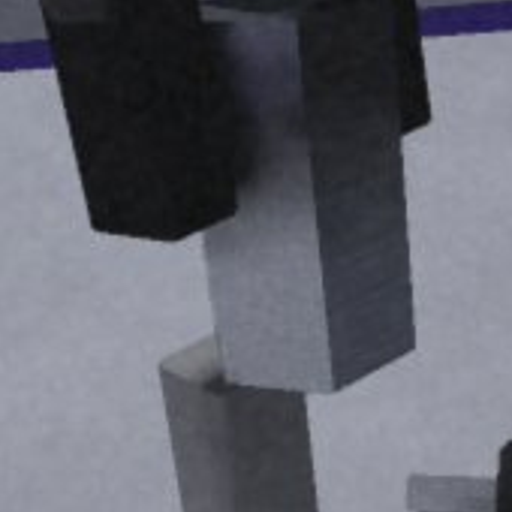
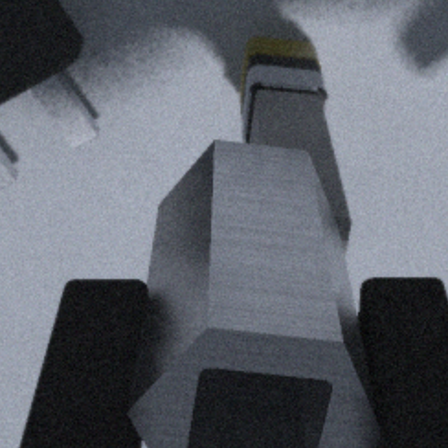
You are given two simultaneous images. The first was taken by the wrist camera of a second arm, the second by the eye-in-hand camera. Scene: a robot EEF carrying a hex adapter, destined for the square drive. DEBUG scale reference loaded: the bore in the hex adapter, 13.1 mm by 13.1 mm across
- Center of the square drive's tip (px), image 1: (229, 357)
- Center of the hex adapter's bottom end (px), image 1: (312, 341)
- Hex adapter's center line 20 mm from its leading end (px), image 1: (295, 187)
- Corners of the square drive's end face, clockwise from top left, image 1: (154, 362), (236, 321), (304, 352), (220, 398)
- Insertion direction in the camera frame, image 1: [0.09, 0.93, 0.35]
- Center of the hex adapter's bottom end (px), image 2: (249, 214)
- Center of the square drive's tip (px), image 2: (302, 251)
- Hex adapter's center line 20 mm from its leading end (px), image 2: (252, 296)
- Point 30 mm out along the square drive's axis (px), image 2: (322, 391)
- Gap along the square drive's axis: 0.2 mm
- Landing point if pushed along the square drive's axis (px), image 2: (249, 214)
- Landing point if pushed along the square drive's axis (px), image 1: (312, 342)
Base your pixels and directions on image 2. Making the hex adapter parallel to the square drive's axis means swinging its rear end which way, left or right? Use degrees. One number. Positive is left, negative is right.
0
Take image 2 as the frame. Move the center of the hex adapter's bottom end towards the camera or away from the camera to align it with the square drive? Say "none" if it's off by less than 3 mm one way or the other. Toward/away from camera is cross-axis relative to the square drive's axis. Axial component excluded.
Away
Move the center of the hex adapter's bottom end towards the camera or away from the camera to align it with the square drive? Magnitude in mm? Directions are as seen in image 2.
7.1 mm away
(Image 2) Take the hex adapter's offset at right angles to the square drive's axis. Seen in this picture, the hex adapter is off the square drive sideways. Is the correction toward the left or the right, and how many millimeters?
Toward the right, 7.3 mm
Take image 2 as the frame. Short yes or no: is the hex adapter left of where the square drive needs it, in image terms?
Yes
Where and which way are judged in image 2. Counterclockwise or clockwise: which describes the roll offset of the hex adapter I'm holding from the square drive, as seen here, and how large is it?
Clockwise, 2°.
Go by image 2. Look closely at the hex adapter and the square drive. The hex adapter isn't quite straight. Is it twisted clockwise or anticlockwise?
clockwise
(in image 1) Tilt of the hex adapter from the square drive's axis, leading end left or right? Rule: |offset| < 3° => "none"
none
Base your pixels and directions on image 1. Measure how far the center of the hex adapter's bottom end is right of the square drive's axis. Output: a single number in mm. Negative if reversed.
10.1
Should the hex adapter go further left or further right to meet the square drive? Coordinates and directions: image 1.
left
